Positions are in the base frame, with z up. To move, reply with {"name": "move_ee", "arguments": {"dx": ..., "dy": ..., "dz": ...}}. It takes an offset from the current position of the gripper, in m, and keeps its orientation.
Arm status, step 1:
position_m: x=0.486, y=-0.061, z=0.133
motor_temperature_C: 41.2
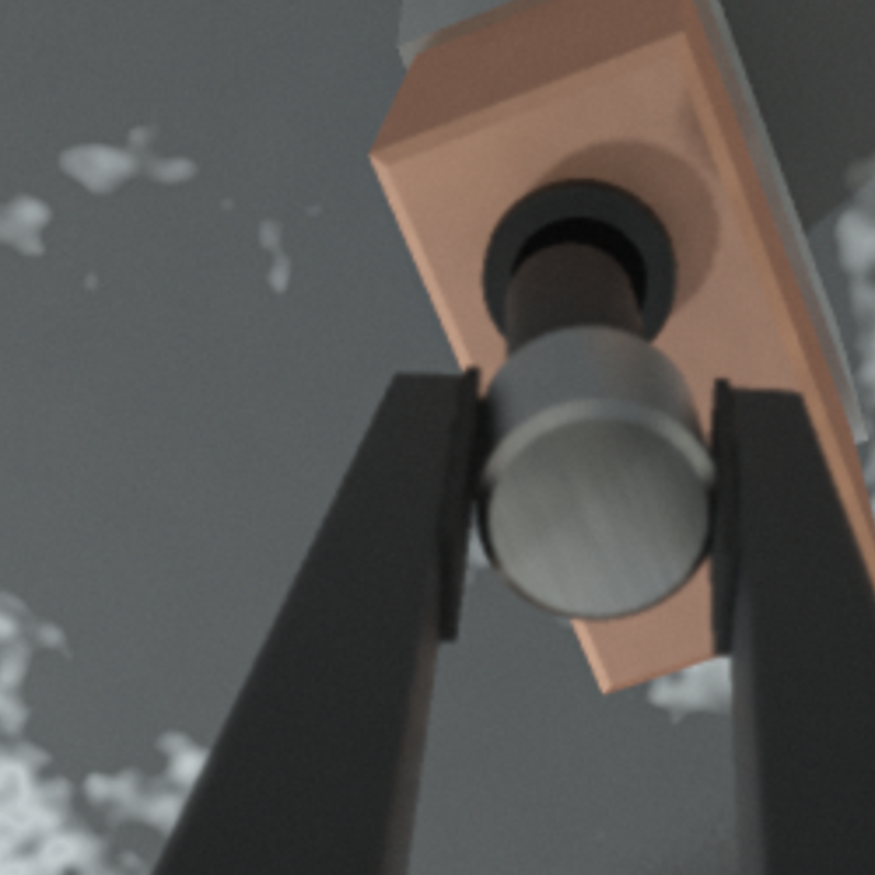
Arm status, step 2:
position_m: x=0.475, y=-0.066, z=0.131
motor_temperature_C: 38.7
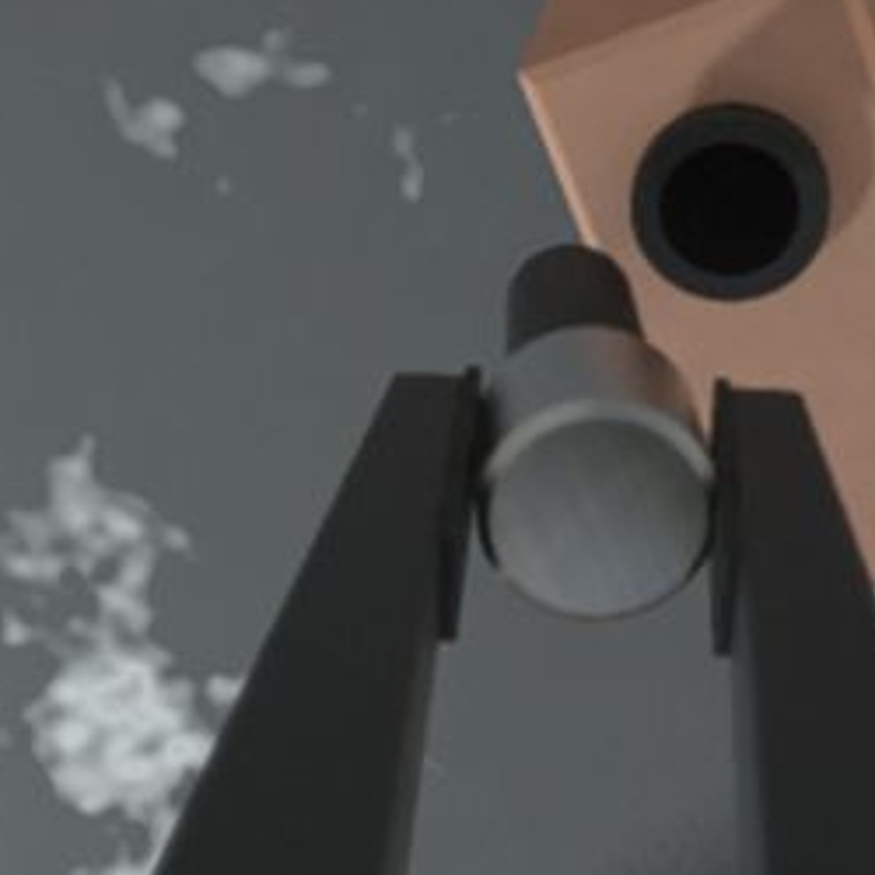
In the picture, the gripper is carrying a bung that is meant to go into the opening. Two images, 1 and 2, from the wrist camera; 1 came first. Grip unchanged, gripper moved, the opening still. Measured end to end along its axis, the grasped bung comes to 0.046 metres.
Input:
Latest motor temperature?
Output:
38.7 C
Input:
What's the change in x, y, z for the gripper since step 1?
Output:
x=-0.011, y=-0.005, z=-0.002
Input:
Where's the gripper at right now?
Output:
x=0.475, y=-0.066, z=0.131
